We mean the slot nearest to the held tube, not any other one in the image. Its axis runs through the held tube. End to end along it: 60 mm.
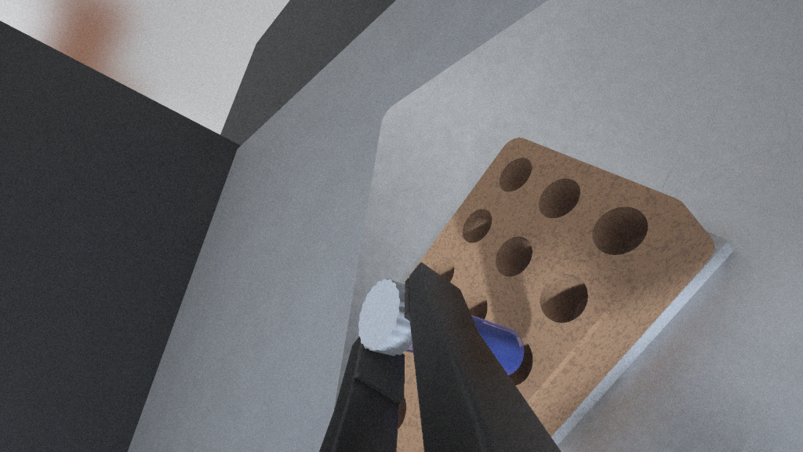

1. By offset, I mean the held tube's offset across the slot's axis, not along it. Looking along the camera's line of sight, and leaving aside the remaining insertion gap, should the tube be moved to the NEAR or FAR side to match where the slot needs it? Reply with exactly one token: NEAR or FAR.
FAR
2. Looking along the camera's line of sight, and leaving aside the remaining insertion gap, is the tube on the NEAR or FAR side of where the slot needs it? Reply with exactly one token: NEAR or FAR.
NEAR
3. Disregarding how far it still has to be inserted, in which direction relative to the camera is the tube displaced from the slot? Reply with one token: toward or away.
toward
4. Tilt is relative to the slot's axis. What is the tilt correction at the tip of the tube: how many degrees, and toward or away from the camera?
2° away from the camera
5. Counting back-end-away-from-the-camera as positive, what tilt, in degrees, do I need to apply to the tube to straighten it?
-2 degrees
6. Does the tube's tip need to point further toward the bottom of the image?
Yes
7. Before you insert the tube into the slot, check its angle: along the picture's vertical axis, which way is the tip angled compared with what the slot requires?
Up
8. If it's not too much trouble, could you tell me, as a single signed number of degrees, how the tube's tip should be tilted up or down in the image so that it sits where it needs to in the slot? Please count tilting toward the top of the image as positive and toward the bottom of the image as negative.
-3°
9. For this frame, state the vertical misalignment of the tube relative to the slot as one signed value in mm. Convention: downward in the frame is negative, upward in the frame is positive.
+2.4 mm
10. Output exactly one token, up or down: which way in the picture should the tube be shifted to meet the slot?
down
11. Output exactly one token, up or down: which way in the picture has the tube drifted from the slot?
up
